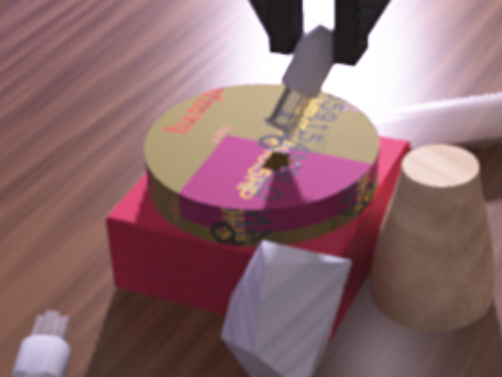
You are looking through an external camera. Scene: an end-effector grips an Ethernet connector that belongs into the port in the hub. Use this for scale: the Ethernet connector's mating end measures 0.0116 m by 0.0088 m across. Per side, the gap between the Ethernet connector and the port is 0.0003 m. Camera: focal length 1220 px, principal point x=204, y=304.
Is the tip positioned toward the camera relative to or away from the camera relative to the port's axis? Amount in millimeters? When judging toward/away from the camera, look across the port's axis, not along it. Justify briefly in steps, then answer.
Tip at x=278, y=126, port at x=275, y=160
Gap along the axis ≈ 10.3 mm
Pushed straight in, it lands at x=279, y=150
Its miss has a component of 10.4 px away from the camera
Scale that way ≈ 1.49 px/mm
Offset = 10.4 / 1.49 = 7.0 mm
So: away, 7.0 mm
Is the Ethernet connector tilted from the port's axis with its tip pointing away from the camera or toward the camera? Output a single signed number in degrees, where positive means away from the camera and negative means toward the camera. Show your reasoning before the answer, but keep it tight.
If it were straight, the Ethernet connector would be seen about 59° from end-on
It's seen about 80° from end-on
Its tail end leans 80 - 59 = 21° away from the camera, so its tip points toward the camera
So: -21
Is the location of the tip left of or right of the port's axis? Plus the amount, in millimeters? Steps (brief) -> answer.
Tip at x=278, y=126, port at x=275, y=160
Gap along the axis ≈ 10.3 mm
Pushed straight in, it lands at x=279, y=150
Its miss has a component of 3.9 px right
Scale that way ≈ 2.74 px/mm
Offset = 3.9 / 2.74 = 1.4 mm
So: right, 1.4 mm
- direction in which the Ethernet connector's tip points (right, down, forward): [-0.45, 0.83, 0.33]
